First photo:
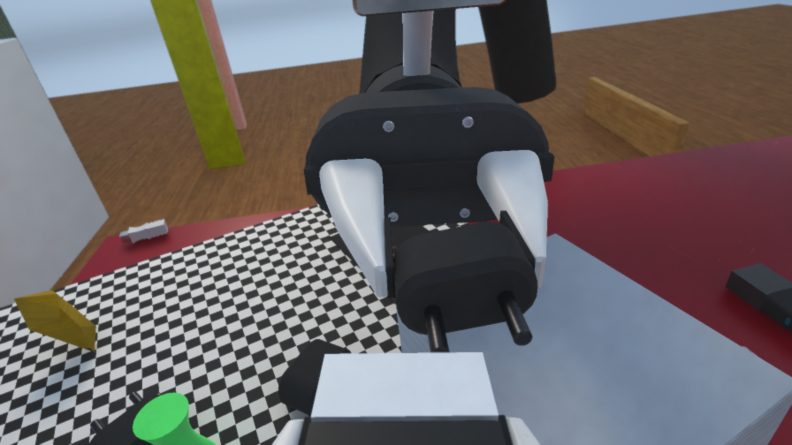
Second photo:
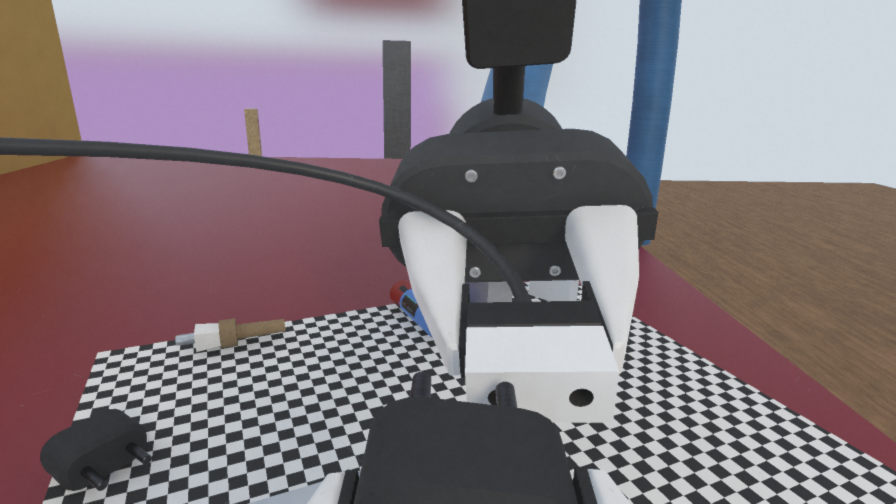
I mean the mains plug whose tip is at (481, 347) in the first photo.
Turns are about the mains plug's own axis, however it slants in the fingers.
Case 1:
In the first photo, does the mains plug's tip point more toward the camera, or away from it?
Toward

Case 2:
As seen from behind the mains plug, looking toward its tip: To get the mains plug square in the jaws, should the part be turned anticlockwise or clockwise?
Anticlockwise

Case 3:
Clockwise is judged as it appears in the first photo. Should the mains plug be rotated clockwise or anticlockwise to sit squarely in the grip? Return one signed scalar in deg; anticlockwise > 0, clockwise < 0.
-10
